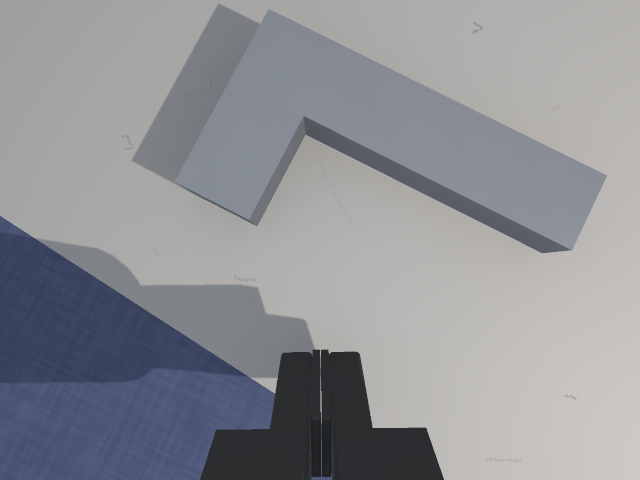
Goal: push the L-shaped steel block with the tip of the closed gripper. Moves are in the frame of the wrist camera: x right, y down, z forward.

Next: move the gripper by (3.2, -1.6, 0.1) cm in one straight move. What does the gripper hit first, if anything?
Nothing
